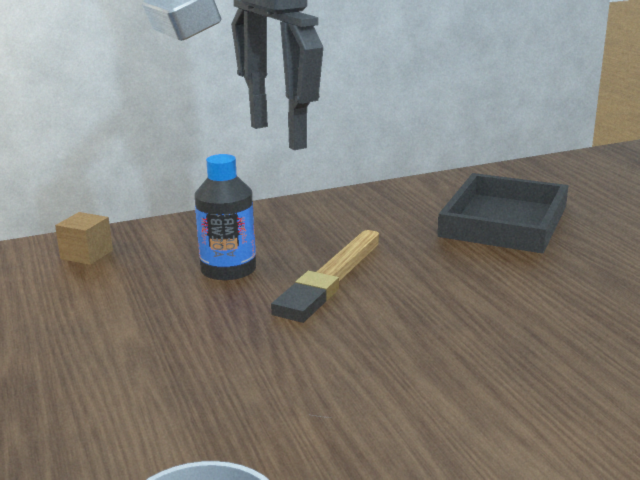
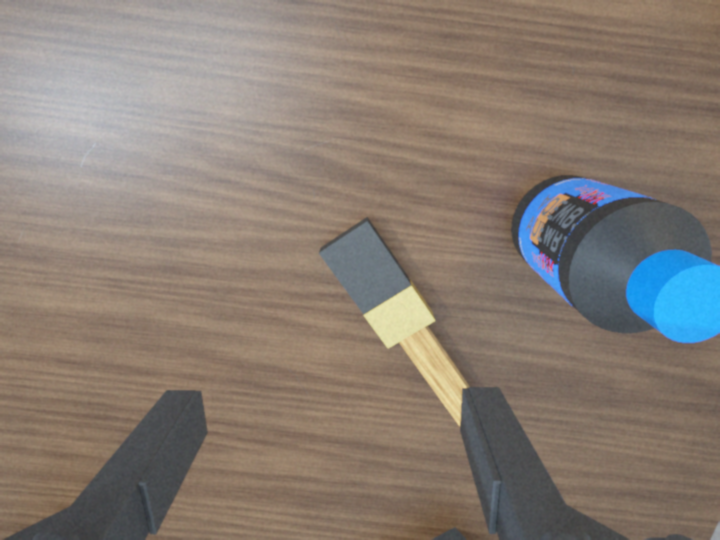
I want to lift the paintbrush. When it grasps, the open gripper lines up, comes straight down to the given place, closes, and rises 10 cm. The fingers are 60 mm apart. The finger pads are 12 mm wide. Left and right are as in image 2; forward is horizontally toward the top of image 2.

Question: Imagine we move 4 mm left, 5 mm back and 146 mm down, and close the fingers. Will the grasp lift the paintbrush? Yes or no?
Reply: No

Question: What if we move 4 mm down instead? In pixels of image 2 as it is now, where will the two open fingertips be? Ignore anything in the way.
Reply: (210, 400) and (457, 398)

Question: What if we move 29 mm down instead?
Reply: (238, 351) and (441, 349)
